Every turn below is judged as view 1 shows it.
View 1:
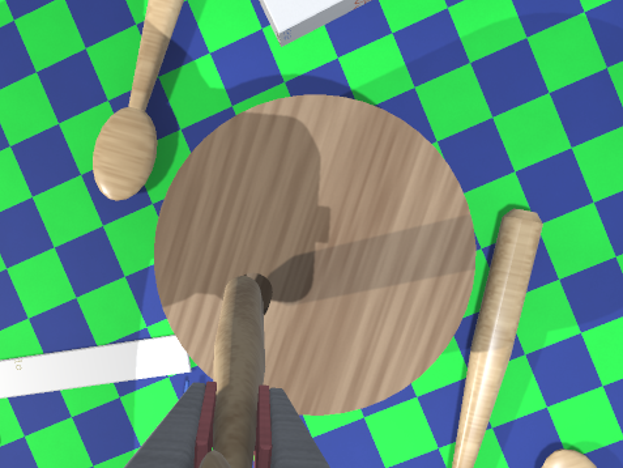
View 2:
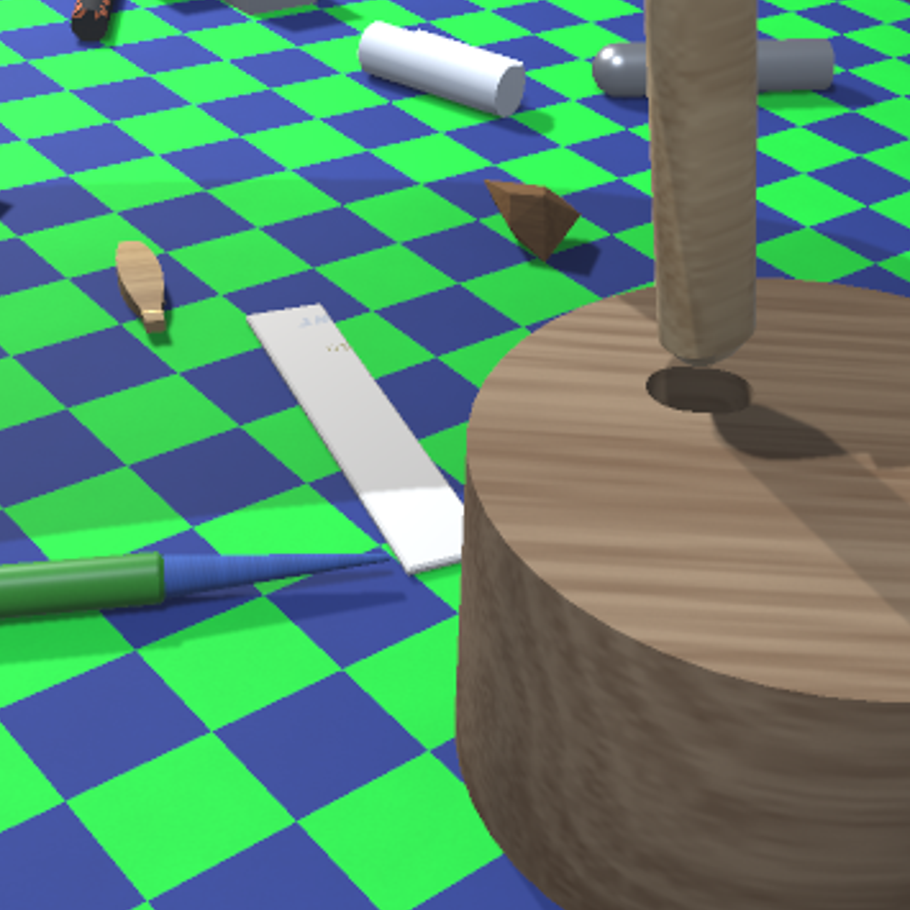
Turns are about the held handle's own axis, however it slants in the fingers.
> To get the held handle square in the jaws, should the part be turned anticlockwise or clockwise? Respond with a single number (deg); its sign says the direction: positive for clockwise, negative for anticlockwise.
17
